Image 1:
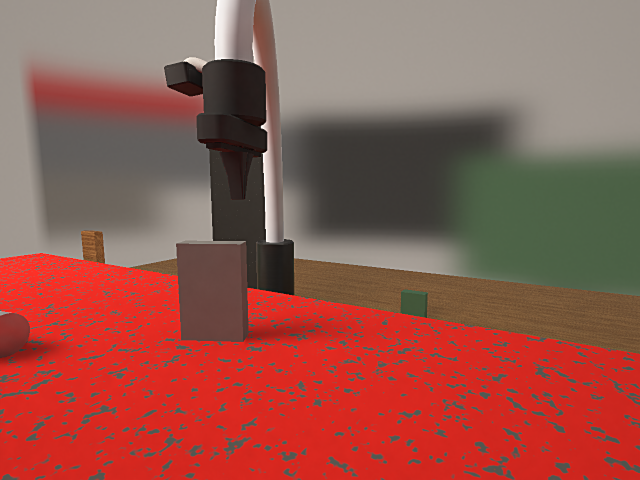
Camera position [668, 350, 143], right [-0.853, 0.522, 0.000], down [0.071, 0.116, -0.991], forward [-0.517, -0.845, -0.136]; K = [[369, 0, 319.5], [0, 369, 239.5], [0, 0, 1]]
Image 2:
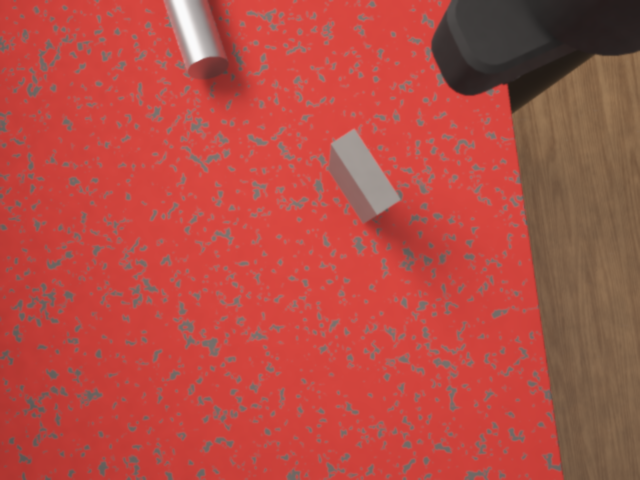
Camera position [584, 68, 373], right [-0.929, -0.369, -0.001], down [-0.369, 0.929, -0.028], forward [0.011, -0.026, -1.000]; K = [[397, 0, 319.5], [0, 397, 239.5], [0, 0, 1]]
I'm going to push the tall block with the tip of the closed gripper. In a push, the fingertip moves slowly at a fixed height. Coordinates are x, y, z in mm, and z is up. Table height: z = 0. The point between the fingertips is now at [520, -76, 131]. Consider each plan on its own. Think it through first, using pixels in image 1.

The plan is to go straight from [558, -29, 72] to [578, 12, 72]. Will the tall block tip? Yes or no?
Center of mass: [213, 290]
Path: [220, 257] to [211, 266]
The push is 72 mm up, and the edge of the base is 10 mm past the center of mass.
Tipping takes table friction over about 0.1, and most tables have more.
Answer: Yes

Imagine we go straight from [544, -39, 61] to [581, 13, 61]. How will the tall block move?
Center of mass: [213, 290]
Path: [230, 264] to [208, 278]
The push is 61 mm up, and the edge of the base is 10 mm past the center of mass.
Tipping takes table friction over about 0.2, and most tables have more.
Answer: It starts to tip over.

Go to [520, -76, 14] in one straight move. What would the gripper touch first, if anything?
Path of the gripper's tip: [238, 199] to [241, 294]
Height above the table: 131 mm to 14 mm
Nothing is in the way.
Answer: Nothing

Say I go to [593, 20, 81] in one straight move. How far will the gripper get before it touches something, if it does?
Path of the gripper's tip: [238, 199] to [196, 260]
Height above the table: 131 mm to 81 mm
After 99 mm, a finger hits the tall block at [215, 241].
Answer: About 99 mm
